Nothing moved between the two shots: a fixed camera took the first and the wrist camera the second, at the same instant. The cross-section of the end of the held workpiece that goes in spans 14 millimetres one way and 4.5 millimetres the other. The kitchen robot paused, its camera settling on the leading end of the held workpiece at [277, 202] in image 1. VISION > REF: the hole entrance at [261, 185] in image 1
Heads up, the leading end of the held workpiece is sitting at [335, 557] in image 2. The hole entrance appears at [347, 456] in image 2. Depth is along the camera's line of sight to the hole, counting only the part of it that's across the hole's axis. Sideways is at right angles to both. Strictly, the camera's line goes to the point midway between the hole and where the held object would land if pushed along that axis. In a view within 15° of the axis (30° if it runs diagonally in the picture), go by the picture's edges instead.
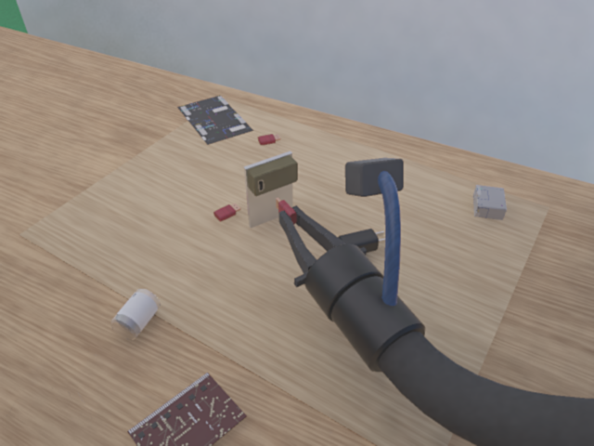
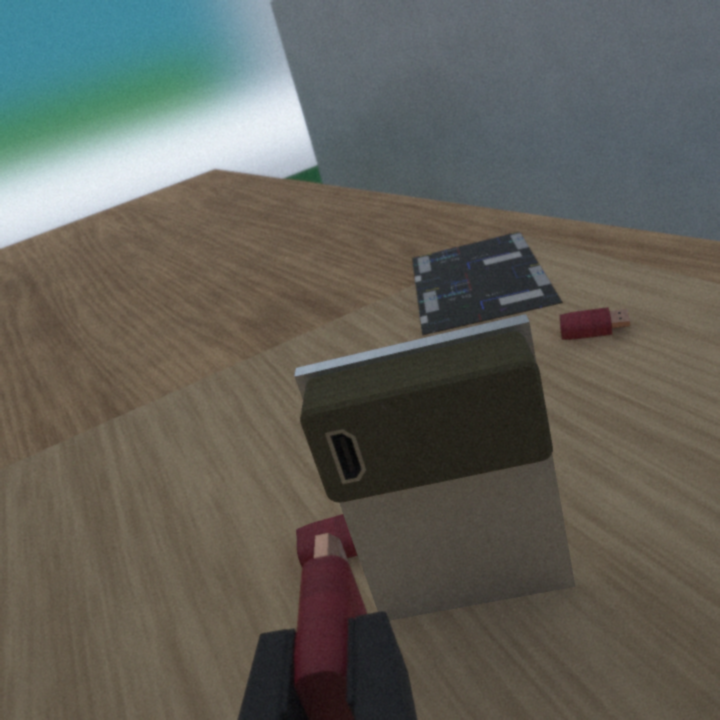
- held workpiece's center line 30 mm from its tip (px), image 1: [291, 217]
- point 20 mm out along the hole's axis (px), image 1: [269, 194]
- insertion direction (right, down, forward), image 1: [-0.51, -0.58, 0.63]
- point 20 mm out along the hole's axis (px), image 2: [344, 505]
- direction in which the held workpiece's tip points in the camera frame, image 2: [-0.01, -0.47, 0.88]
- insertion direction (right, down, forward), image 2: [0.01, -0.46, 0.89]
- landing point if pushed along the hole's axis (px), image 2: [342, 443]
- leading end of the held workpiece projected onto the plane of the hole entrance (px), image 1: [260, 182]
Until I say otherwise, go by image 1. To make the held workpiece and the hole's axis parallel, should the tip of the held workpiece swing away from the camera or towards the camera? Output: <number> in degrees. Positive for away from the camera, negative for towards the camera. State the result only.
2
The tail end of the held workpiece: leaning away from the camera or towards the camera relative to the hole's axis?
away
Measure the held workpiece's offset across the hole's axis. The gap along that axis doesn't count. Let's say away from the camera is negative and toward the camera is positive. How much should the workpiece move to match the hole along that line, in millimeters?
-3.6 mm
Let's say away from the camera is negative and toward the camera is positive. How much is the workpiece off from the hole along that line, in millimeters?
+3.6 mm
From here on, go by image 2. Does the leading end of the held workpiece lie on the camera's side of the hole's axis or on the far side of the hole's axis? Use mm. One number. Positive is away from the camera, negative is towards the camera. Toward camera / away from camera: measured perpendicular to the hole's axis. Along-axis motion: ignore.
-3.8
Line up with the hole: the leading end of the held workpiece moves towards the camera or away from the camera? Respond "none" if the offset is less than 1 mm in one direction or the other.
away
